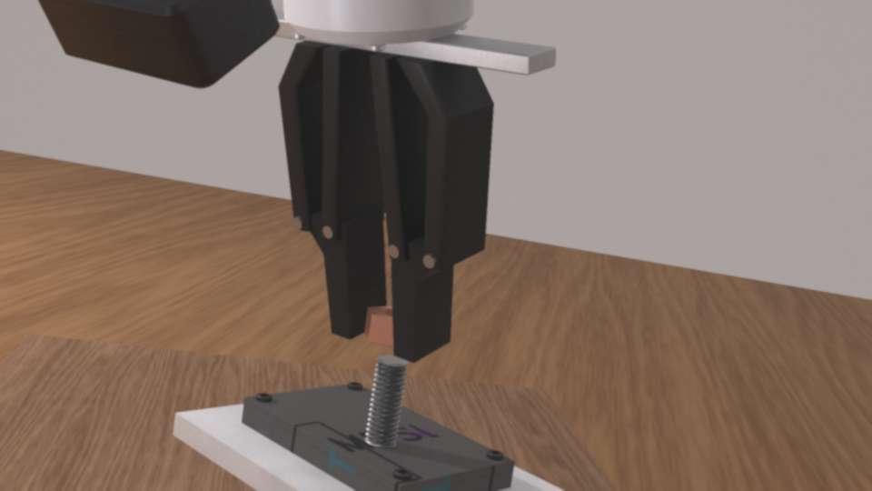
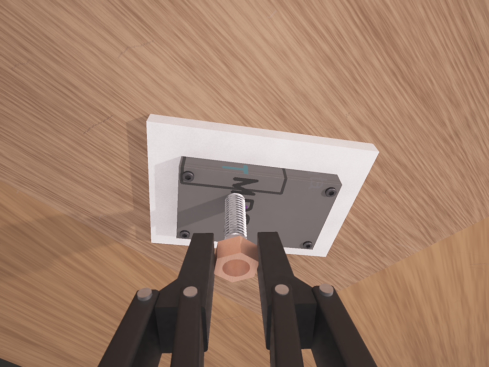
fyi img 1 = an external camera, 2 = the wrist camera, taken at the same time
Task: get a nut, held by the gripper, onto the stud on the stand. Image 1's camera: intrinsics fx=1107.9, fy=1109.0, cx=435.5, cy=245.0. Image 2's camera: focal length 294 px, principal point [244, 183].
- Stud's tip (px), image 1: [392, 359]
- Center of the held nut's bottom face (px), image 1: [391, 340]
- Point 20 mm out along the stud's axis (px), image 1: [400, 307]
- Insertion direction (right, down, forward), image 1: [-0.15, 0.98, 0.16]
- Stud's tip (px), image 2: [235, 241]
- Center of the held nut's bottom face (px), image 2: [235, 250]
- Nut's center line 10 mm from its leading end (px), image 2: [236, 267]
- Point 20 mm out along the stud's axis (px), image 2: [235, 274]
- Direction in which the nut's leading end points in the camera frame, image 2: [-0.05, -0.61, 0.79]
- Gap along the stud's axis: 7.7 mm
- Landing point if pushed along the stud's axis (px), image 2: [235, 238]
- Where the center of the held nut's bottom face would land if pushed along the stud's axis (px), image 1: [388, 360]

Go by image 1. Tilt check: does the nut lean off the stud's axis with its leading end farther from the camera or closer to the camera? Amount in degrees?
0 deg

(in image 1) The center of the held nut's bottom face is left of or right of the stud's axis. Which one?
Left

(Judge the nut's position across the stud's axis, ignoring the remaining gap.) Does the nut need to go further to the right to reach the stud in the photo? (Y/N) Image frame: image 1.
Y

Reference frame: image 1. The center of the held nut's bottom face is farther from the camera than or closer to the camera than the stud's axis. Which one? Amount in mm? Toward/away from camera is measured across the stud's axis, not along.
Closer, 1.6 mm

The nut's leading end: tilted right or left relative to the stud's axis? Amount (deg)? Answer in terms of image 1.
Right, 1 deg

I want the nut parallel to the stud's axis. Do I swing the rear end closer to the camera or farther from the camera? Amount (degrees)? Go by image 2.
0 deg
